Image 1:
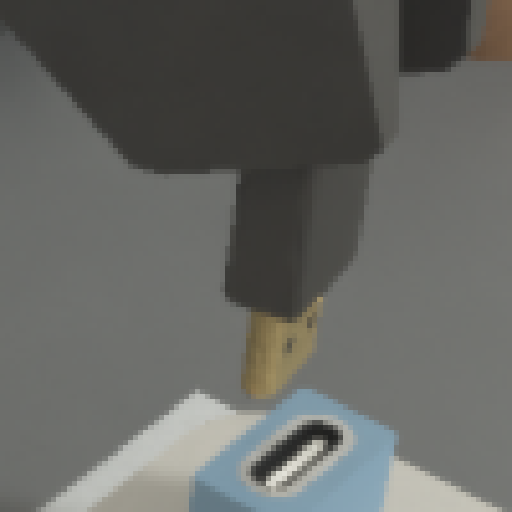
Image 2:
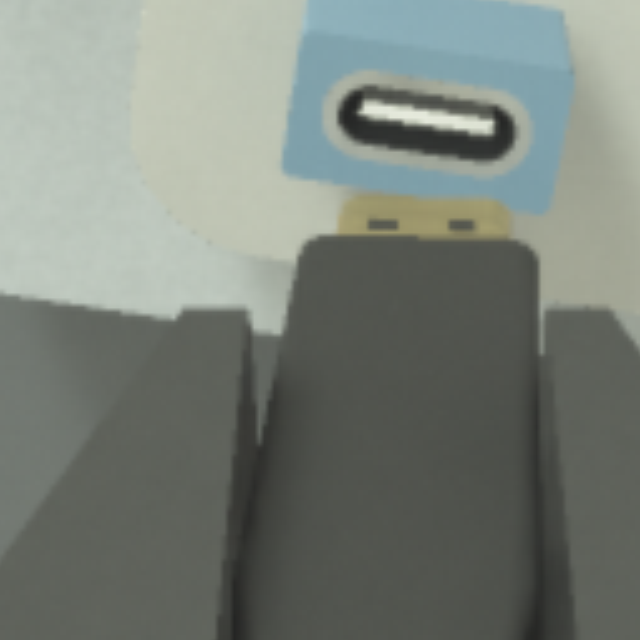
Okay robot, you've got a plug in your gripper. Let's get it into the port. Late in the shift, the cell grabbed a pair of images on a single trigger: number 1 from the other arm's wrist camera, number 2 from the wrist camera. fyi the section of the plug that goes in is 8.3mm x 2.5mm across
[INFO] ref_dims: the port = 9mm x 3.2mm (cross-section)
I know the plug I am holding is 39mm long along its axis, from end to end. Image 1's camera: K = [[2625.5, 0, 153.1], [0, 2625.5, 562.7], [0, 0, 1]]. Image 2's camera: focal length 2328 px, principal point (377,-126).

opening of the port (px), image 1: (296,454)
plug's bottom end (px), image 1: (276,370)
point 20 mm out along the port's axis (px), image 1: (339,202)
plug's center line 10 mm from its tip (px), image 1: (295,239)
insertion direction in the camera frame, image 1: [-0.10, 0.76, 0.64]
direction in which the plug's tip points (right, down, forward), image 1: [-0.09, 0.79, 0.60]
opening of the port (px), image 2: (426,123)
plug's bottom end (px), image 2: (425,217)
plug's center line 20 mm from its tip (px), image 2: (403,441)
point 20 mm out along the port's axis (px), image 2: (428,306)
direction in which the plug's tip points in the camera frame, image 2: [0.06, -0.31, 0.95]
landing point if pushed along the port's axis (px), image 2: (425,167)
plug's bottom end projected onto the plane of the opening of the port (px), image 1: (265,441)

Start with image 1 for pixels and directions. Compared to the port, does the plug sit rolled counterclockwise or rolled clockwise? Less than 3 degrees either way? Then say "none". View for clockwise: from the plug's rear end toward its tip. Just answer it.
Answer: counterclockwise

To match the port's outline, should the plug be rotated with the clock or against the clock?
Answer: with

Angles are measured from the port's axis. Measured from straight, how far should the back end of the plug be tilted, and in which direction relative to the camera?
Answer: 2.9°, toward the camera

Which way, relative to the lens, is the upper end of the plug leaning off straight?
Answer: Away from the lens

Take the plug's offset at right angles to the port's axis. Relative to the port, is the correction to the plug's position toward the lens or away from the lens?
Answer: Toward the lens

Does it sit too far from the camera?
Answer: Yes.

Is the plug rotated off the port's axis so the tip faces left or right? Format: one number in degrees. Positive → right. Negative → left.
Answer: 0.6
